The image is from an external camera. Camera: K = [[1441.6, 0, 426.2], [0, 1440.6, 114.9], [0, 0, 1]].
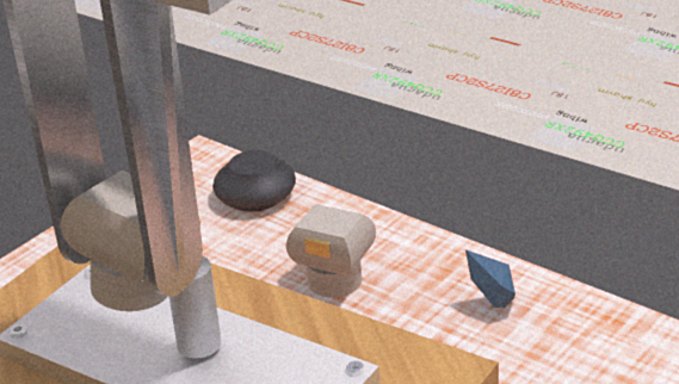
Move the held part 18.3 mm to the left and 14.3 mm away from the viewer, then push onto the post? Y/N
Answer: No. That move goes the wrong way. Tilt the held part's top 8° to the left, pivoting on its lower end. Shift the held part 18.3 mm to the right and 14.3 mm away from the viewer. Then push it straight on.
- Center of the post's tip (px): x=186, y=262
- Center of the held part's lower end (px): x=131, y=288
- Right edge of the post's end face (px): x=203, y=259
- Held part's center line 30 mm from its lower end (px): x=131, y=206
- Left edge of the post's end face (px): x=170, y=265
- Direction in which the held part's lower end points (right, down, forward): [-0.10, 0.87, 0.47]
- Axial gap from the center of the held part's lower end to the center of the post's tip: 4.2 mm
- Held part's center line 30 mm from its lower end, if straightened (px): x=116, y=207
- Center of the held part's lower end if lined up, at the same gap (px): x=185, y=251
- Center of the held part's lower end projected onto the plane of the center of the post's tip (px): x=133, y=299
